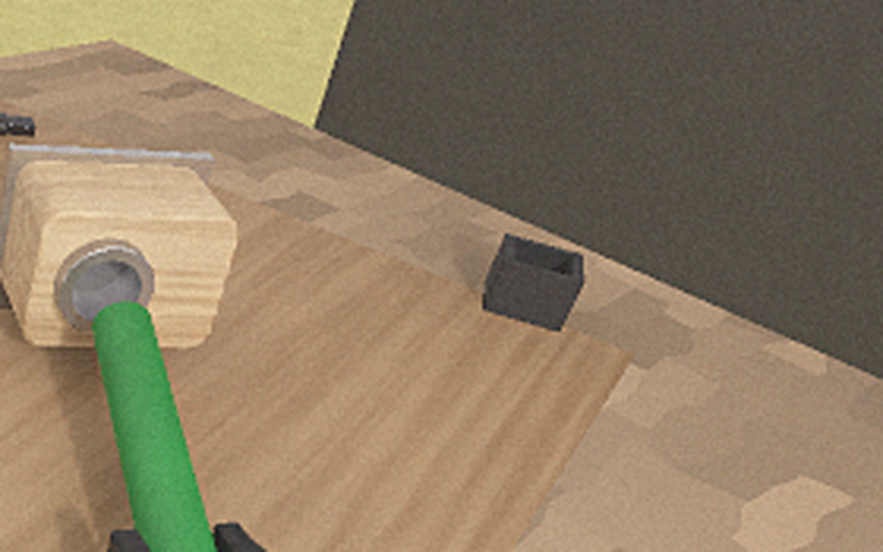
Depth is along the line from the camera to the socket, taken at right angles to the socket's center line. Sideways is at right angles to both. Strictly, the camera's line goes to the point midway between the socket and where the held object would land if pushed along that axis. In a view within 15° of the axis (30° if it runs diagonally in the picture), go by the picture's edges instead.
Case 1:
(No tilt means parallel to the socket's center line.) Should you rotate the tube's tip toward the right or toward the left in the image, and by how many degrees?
Toward the left, 10°

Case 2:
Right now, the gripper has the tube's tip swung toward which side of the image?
Right

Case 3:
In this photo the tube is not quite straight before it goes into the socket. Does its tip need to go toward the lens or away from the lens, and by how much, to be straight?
Away from the lens, 4°

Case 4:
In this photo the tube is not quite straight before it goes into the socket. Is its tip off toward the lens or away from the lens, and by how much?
Toward the lens, 4°
